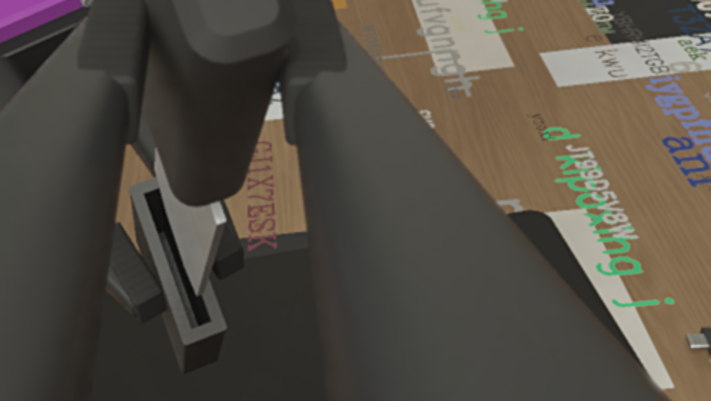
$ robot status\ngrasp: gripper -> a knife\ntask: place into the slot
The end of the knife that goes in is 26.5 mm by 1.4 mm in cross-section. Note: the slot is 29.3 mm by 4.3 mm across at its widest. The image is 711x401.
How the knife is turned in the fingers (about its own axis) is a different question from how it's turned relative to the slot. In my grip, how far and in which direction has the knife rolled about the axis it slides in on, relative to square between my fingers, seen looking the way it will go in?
20° counterclockwise

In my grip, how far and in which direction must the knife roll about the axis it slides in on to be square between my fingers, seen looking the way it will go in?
20° clockwise

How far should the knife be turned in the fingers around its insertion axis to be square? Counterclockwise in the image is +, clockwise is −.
-20°

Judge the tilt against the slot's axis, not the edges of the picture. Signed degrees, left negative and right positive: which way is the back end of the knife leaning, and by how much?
+2°

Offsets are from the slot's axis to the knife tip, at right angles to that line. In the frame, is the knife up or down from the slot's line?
It's up from the line in the frame.

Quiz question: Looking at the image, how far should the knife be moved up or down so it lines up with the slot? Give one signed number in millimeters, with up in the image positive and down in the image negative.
-2.9 mm
